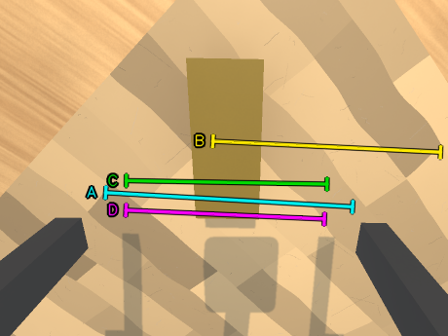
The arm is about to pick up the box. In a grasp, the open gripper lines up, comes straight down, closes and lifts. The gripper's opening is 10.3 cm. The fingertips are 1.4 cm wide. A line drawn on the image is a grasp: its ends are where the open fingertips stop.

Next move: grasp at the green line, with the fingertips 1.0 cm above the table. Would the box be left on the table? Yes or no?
No
